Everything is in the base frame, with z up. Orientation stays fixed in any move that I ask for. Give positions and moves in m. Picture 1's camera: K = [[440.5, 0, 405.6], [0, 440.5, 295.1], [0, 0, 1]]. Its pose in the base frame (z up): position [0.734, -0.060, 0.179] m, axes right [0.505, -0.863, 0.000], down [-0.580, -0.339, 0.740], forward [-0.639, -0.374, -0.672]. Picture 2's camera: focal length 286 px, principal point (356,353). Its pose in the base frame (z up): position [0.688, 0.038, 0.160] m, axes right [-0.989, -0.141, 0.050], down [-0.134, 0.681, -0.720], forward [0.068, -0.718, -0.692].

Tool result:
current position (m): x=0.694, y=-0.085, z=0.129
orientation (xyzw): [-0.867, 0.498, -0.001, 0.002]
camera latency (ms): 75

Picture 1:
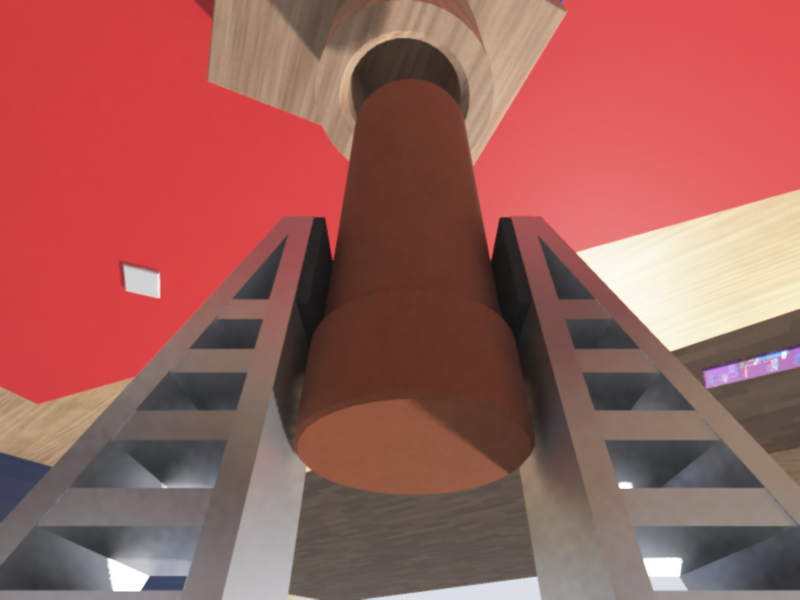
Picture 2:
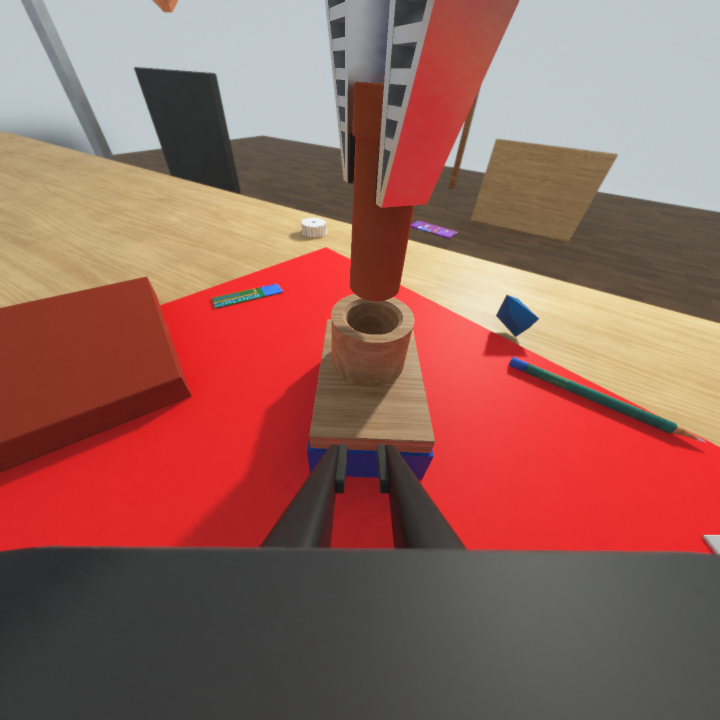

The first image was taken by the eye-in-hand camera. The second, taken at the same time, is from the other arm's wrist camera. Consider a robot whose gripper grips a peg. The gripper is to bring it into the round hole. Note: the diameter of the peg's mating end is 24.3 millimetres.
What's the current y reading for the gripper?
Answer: -0.085
